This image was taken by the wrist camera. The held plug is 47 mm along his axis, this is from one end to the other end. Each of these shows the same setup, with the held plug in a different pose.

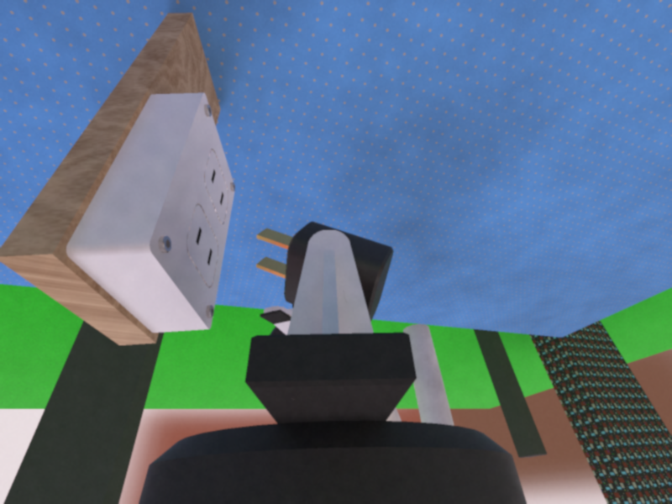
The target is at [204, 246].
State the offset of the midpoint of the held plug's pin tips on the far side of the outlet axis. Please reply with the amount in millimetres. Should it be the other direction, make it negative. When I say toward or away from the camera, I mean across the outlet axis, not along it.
-1.2

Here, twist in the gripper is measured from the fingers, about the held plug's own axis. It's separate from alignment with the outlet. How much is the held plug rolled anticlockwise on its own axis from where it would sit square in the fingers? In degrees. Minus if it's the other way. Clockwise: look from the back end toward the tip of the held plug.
-22

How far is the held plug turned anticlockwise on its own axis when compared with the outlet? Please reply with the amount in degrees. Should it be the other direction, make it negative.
-22

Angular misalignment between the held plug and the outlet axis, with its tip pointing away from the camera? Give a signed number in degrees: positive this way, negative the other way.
19

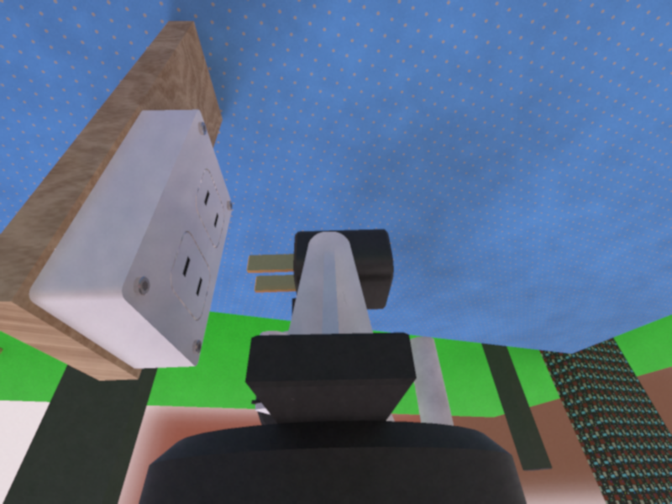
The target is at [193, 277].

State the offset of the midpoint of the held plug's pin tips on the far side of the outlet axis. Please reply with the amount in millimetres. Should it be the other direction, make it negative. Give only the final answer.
0.1

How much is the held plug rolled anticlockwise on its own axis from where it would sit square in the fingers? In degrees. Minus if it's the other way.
0

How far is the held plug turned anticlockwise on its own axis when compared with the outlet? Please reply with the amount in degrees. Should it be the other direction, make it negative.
0

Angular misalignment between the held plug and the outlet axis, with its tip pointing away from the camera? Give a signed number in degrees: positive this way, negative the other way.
0

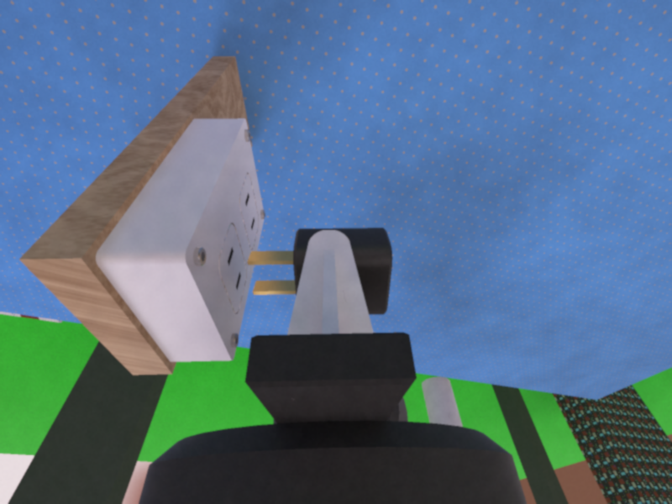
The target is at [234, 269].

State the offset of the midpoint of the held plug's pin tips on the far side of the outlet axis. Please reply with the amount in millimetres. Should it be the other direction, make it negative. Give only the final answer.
-0.4

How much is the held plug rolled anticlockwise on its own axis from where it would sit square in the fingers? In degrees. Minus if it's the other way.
-21

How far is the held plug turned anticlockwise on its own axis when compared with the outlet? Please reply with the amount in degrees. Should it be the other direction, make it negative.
-12

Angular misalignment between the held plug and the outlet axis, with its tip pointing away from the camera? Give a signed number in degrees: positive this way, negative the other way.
0

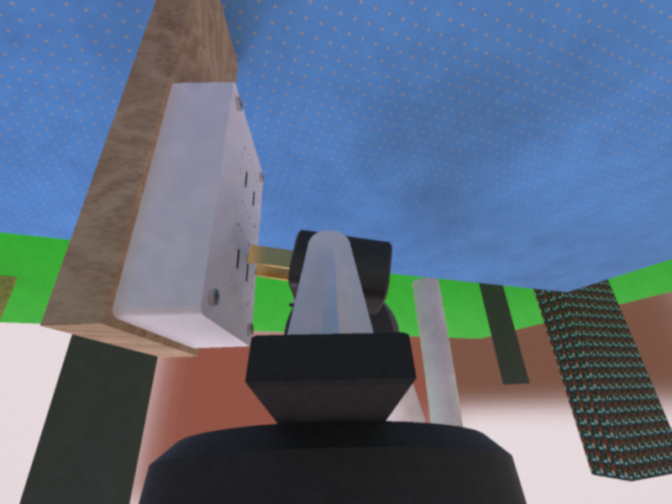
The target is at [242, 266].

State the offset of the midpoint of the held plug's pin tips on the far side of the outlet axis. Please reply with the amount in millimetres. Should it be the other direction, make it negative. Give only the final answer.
0.8

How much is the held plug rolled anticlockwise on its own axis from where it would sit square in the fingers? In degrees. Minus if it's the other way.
13

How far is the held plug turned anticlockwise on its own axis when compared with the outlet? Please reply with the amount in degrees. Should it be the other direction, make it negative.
1

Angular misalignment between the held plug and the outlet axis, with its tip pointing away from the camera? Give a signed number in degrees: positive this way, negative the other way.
4

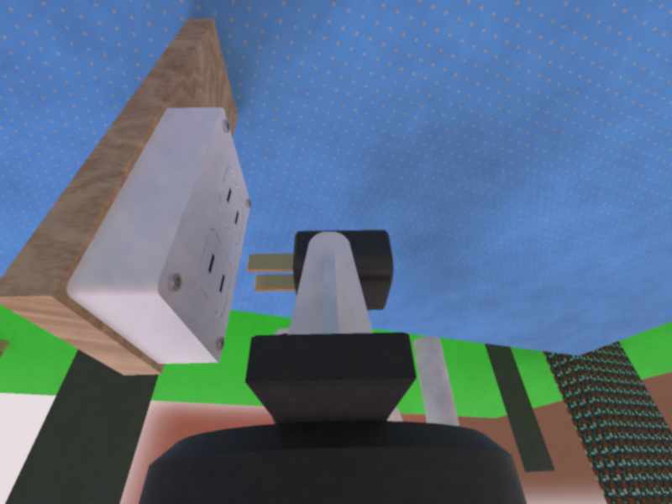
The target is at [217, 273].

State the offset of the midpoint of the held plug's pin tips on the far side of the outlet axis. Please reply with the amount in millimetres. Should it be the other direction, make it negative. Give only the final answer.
0.0

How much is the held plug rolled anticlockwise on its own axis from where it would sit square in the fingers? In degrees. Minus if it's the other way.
0

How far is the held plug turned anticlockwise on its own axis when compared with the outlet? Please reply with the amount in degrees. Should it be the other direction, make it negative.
0

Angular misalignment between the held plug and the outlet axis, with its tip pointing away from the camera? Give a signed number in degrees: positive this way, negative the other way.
0

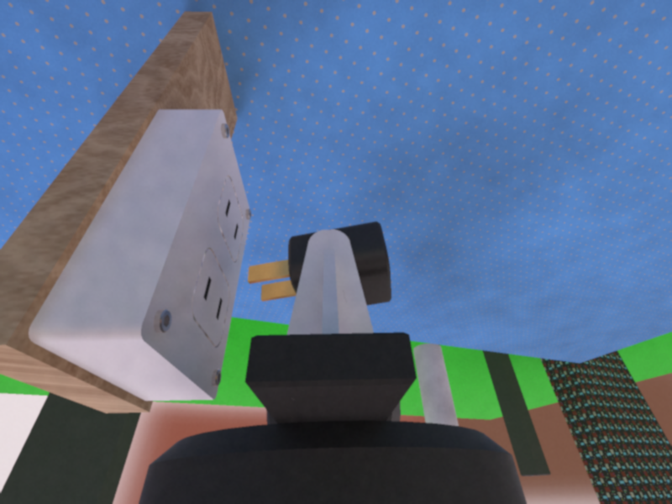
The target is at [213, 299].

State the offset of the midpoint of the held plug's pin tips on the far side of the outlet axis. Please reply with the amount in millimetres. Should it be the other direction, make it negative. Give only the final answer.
15.2

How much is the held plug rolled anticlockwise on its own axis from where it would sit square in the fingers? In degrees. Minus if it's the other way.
0

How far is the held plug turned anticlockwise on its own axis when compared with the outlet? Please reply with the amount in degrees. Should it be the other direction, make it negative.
0

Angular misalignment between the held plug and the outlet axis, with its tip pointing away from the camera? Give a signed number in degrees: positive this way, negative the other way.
7

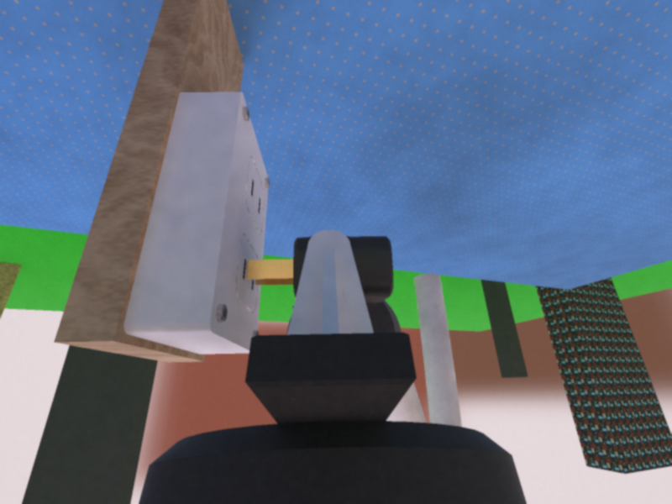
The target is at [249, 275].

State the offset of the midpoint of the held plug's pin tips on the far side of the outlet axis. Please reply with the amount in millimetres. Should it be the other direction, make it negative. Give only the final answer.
-2.4

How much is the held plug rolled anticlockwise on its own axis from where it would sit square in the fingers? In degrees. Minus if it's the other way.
23

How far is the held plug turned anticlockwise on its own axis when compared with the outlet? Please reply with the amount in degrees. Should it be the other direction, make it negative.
9

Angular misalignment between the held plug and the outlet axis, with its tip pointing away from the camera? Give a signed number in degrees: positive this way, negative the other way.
0
